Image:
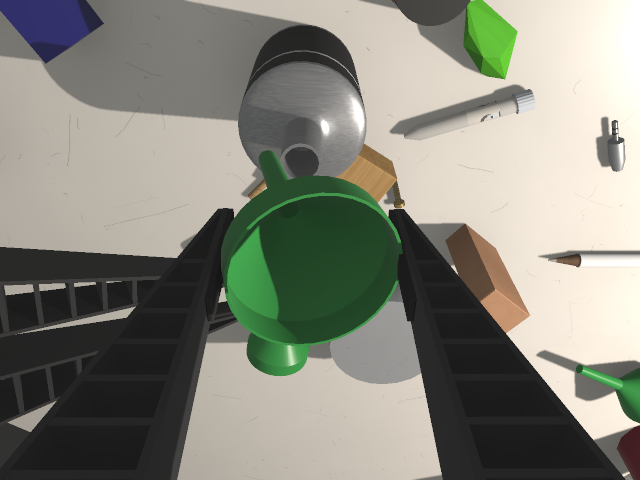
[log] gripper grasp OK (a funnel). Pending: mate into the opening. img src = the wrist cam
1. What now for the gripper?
Tilt the funnel's tail end 13° to the left and 4° further from the camera, pivoting on its tip. Move the funnel 13 mm to the right and 7 mm further from the camera. Then guide it straight in.
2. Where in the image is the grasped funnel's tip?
[267, 159]
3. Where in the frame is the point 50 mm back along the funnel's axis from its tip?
[293, 221]
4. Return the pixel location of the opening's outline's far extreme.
[299, 179]
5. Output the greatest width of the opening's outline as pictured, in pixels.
35 px
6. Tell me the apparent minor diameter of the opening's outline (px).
32 px
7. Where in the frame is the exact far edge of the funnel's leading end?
[267, 167]
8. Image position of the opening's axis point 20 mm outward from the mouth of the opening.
[300, 185]
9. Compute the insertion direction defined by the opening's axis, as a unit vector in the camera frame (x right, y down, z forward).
[-0.01, -0.55, 0.84]
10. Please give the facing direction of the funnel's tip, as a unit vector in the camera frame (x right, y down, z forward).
[-0.24, -0.50, 0.83]
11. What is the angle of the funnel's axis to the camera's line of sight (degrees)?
24°
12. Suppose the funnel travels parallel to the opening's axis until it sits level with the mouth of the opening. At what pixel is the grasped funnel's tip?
[270, 144]
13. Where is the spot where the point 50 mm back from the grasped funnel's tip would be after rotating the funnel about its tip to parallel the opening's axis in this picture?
[256, 228]
